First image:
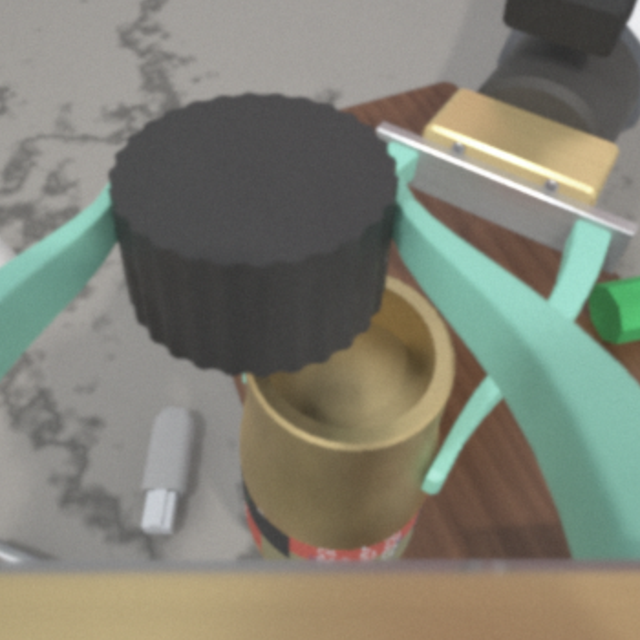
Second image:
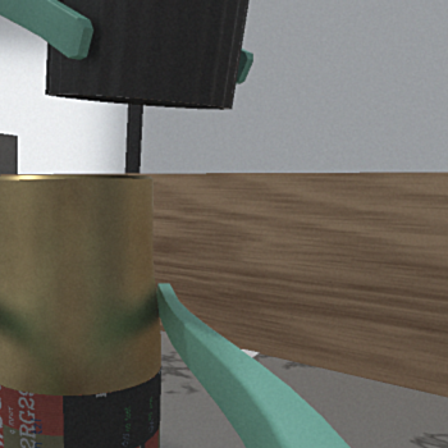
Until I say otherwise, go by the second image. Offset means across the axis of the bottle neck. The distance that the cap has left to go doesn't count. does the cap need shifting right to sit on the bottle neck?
no
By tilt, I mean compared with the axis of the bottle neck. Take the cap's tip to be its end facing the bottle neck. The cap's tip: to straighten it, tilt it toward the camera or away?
Toward, by 7°.
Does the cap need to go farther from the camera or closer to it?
Closer to the camera, by 7.5 mm.
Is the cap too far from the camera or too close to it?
Too far from the camera, by 7.5 mm.
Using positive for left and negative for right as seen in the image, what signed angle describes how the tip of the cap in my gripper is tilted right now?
5°
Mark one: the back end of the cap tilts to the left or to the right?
right
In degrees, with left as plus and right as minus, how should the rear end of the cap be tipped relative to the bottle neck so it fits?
+5°
